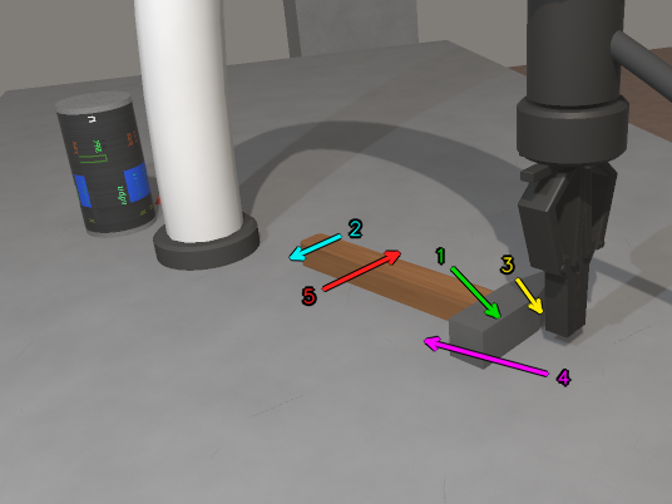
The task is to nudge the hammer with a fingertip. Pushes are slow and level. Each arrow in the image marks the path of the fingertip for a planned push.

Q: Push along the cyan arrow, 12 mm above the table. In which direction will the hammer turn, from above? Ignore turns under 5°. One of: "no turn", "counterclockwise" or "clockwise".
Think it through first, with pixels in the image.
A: The push goes from [339, 236] to [292, 257].
In the image, it goes mostly left.
The center of mass is at [492, 312].
The push's line passes above the center of mass.
Pushing left, above the center of mass, turns it counterclockwise.
Answer: counterclockwise
